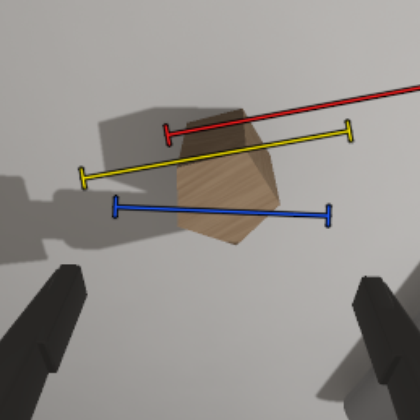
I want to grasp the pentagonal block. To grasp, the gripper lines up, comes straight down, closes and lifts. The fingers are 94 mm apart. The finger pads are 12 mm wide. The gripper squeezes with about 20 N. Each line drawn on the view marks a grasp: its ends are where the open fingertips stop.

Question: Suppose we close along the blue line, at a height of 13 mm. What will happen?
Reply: A finger catches its edge, and pushes it aside.
